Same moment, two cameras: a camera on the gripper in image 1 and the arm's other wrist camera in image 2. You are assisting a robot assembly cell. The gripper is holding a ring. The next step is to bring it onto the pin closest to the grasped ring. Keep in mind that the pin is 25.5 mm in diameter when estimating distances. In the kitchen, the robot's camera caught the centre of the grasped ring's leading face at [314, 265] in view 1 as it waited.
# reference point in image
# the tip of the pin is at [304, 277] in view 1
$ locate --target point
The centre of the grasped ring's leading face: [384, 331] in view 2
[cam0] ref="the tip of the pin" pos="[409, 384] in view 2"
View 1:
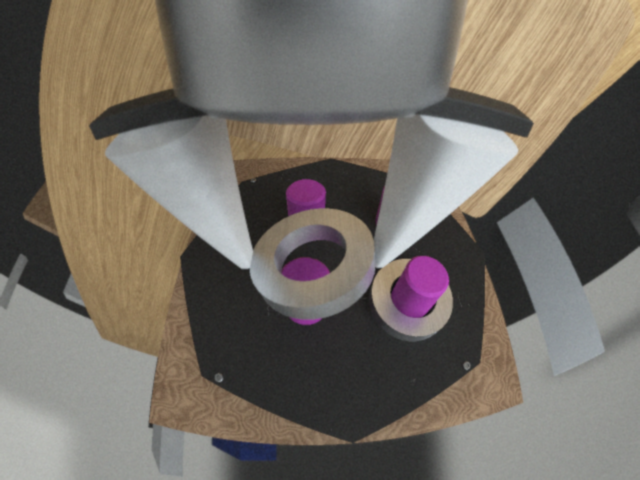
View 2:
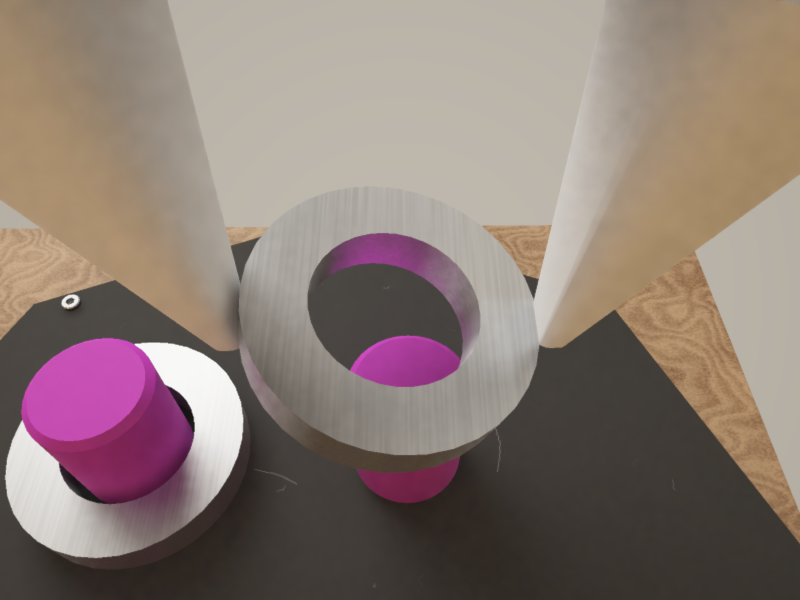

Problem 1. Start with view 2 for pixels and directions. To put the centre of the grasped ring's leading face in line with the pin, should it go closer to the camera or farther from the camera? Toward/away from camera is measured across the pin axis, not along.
Closer

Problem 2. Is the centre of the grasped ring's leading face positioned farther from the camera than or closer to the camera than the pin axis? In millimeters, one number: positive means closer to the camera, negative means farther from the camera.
-3

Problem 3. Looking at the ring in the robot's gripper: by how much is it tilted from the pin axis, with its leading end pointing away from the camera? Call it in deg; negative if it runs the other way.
6

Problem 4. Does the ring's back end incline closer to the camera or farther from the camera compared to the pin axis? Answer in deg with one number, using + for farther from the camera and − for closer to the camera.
-6

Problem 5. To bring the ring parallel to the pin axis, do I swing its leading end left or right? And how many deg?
13° right

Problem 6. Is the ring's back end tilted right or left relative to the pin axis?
Right
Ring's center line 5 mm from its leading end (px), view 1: [312, 258]
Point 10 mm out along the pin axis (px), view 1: [304, 265]
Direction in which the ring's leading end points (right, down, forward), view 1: [0.21, 0.66, 0.72]
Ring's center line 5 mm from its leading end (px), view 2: [390, 318]
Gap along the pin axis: 15 mm
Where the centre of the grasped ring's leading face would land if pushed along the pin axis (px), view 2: [385, 372]
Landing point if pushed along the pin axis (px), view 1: [314, 282]

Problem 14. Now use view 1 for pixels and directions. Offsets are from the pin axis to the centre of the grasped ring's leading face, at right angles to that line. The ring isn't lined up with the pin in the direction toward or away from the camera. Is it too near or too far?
Too near

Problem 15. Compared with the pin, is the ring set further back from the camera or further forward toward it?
Further forward
